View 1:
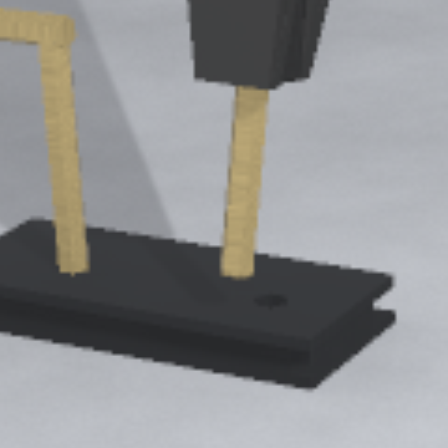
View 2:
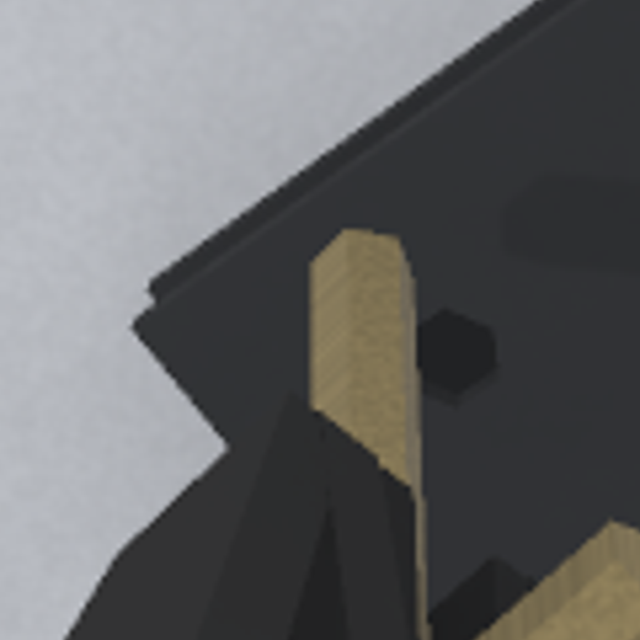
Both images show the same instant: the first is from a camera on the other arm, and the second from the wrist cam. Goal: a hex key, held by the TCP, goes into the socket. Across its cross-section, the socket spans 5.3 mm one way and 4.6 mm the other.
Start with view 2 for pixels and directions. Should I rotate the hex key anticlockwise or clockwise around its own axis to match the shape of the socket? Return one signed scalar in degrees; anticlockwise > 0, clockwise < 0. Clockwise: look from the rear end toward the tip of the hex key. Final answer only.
-10
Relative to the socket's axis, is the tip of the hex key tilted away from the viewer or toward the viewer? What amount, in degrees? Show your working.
If it were straight, the hex key would be seen about 19° from end-on
It's seen about 29° from end-on
Its rear end leans 29 - 19 = 10° away from the viewer, so its tip points toward the viewer
Answer: Toward, 10°
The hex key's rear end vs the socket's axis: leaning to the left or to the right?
Right
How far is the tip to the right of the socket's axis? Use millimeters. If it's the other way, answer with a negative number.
-4.9
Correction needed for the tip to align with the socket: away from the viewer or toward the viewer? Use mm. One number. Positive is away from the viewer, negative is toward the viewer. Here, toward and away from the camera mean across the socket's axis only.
+6.0
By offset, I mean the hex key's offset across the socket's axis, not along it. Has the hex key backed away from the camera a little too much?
No
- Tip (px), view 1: (236, 274)
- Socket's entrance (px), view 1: (270, 300)
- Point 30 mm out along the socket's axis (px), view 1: (261, 98)
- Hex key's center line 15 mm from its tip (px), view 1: (245, 168)
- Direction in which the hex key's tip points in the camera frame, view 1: [-0.11, 0.95, 0.29]
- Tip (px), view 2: (363, 269)
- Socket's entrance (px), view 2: (450, 358)
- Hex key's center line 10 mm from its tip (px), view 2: (365, 377)
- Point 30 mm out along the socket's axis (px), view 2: (417, 604)
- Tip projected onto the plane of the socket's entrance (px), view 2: (372, 226)
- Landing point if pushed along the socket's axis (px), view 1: (238, 318)
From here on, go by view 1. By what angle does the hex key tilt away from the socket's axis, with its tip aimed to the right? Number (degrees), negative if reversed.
-8
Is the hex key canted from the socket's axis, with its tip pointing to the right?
No
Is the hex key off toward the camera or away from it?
toward
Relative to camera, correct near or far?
Far
